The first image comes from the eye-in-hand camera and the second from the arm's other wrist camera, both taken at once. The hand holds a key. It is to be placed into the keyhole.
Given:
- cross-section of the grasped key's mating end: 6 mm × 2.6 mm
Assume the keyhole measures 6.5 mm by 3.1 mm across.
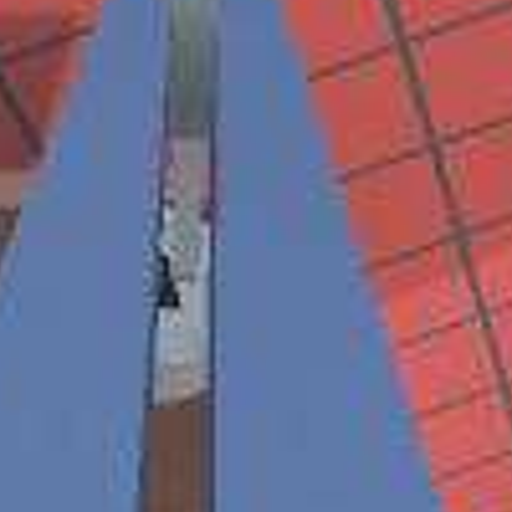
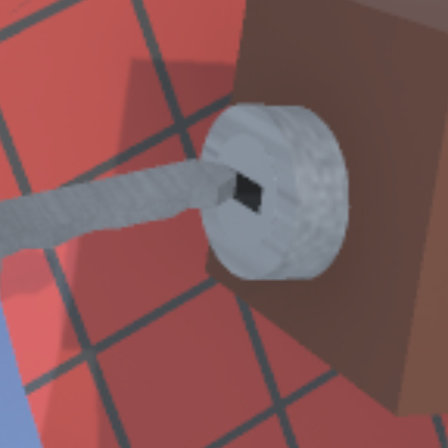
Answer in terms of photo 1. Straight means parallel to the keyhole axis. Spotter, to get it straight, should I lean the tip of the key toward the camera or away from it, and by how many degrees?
Toward the camera, 6°

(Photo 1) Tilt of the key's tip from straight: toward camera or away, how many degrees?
Away, 6°

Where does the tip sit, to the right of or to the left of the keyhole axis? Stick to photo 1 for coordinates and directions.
right

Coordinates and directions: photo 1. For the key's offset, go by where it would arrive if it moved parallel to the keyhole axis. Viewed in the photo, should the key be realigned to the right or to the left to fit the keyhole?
Left

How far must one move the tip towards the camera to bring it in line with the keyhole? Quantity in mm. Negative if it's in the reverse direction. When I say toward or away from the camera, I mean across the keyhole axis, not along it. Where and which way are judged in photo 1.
-0.2

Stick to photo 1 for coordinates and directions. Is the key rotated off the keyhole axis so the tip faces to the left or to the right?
right

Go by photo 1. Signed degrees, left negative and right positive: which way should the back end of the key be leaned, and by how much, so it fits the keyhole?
+11°

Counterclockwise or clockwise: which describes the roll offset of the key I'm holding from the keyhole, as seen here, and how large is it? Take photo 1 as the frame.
Clockwise, 16°.
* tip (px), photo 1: (184, 274)
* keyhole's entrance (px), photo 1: (160, 281)
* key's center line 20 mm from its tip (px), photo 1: (189, 147)
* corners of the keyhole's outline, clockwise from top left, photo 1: (138, 254), (167, 253), (182, 308), (152, 310)
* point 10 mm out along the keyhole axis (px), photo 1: (183, 219)
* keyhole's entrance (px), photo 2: (244, 190)
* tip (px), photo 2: (231, 179)
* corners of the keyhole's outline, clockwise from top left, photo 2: (230, 166), (263, 187), (259, 215), (226, 193)
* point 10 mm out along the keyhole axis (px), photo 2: (163, 189)
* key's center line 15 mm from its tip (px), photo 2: (104, 208)
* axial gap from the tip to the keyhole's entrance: 2.7 mm
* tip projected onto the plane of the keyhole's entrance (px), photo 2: (253, 180)
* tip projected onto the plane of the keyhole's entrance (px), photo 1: (178, 291)

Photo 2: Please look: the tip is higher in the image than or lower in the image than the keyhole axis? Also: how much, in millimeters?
1.1 mm higher
